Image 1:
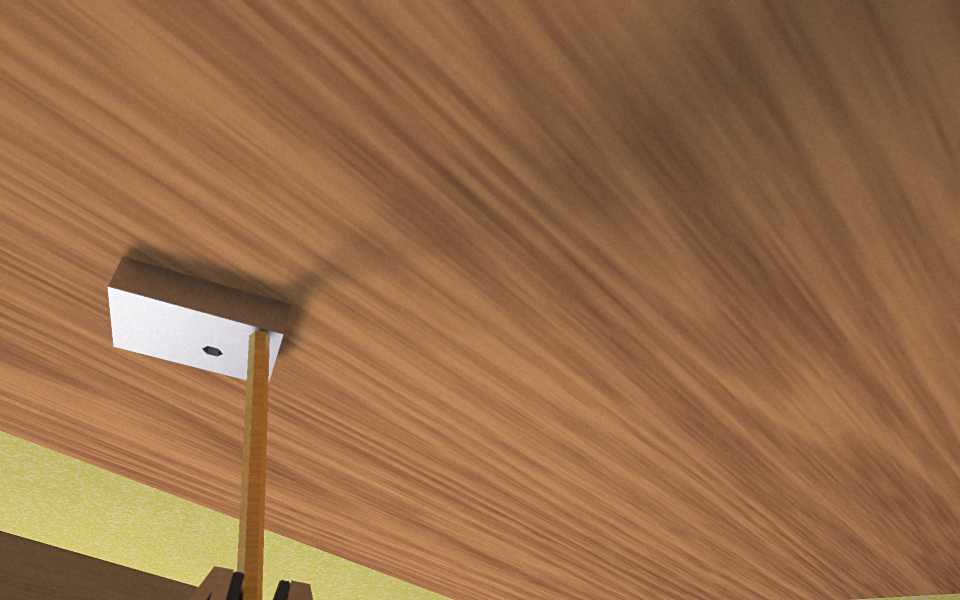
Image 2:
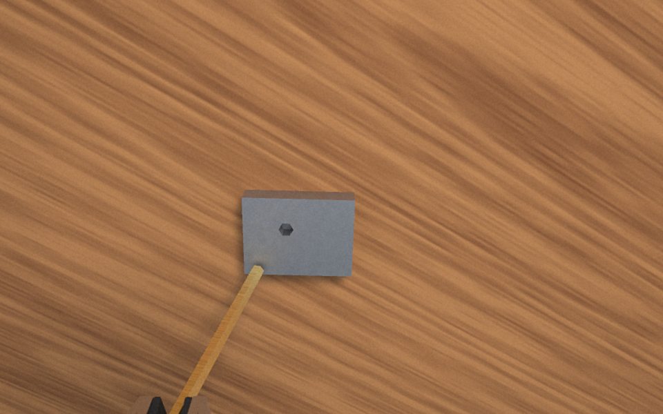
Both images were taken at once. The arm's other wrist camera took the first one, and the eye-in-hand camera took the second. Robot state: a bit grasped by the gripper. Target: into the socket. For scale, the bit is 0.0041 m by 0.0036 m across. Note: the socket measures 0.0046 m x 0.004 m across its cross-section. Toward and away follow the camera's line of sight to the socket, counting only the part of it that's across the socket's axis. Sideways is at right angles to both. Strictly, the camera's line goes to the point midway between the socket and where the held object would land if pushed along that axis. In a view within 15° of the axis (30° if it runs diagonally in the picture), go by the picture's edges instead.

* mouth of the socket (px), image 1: x=212, y=351
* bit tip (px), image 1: x=259, y=335
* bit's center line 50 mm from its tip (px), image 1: x=249, y=581
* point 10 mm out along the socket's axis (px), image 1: x=197, y=392
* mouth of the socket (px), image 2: x=285, y=229
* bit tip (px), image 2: x=258, y=269
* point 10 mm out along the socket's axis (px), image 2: x=283, y=243
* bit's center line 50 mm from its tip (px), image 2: x=185, y=399
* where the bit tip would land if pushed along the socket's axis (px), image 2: x=258, y=268
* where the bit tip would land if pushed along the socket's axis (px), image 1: x=260, y=333

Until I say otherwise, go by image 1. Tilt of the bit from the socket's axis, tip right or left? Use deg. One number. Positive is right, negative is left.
-12

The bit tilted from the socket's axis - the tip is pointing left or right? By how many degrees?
left, 12 deg

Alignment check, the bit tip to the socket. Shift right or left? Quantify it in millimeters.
left, 7.9 mm

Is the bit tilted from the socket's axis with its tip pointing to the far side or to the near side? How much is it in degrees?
far side, 11 deg

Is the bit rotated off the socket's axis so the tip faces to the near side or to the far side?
far side

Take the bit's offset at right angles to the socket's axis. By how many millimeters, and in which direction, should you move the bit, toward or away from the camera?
14.2 mm away from the camera

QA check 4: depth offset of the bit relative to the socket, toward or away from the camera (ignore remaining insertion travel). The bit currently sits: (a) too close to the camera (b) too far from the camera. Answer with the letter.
a

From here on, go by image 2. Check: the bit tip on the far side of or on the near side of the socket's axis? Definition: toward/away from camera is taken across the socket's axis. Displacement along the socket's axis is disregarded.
far side

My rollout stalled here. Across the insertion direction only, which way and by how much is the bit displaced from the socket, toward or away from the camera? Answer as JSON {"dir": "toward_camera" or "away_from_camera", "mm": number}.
{"dir": "away_from_camera", "mm": 15.4}
